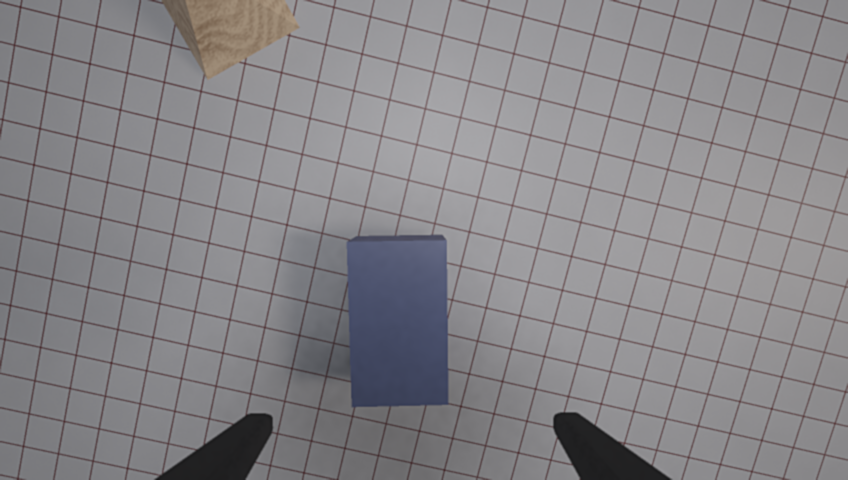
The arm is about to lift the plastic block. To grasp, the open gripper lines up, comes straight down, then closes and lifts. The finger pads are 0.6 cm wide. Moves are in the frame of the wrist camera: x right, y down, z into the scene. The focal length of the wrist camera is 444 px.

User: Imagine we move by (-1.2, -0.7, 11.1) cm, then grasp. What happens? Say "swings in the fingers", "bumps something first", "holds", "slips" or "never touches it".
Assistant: holds

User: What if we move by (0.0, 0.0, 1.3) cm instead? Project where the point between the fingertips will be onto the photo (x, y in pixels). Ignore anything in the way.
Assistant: (415, 403)

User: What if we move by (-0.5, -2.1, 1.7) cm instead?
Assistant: (398, 327)

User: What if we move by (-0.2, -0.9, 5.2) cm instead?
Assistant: (411, 340)

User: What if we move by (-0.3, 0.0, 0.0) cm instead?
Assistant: (402, 422)

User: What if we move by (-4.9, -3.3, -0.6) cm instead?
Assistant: (210, 297)

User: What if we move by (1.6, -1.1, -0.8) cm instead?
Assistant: (480, 392)

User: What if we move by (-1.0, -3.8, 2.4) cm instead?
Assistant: (382, 267)
